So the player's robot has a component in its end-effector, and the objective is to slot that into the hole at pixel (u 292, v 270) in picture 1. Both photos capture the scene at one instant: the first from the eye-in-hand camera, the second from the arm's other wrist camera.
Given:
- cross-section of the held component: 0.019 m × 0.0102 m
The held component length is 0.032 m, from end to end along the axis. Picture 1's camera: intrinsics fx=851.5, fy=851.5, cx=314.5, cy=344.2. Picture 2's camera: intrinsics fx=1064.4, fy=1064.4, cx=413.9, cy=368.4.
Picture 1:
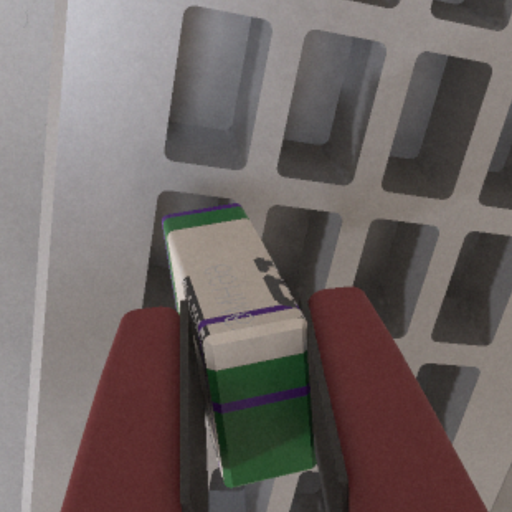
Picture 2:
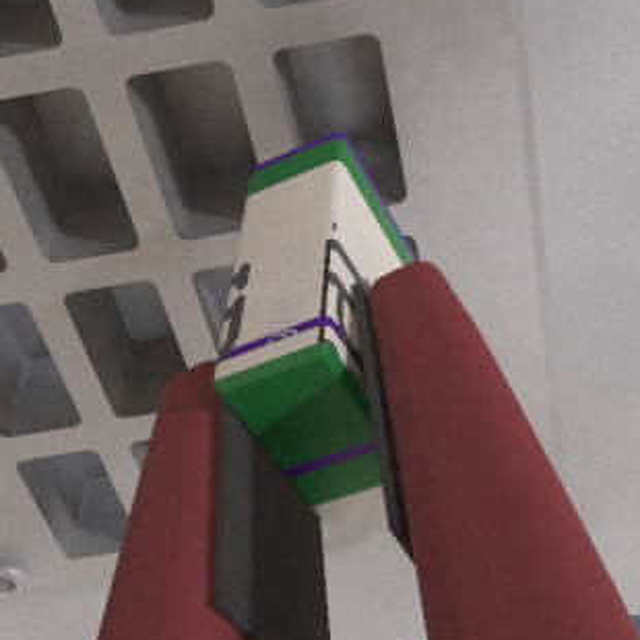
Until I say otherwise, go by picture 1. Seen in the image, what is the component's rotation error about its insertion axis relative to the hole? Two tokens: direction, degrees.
anticlockwise 16
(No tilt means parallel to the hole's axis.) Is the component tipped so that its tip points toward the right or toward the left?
Its tip points toward the left.
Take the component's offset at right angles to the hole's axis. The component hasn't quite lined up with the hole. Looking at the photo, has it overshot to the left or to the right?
It has overshot to the left.
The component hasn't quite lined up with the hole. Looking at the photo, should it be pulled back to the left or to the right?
It should be pulled back to the right.
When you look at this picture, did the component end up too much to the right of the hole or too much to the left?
left
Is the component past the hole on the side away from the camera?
No
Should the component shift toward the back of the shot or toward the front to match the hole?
Toward the back
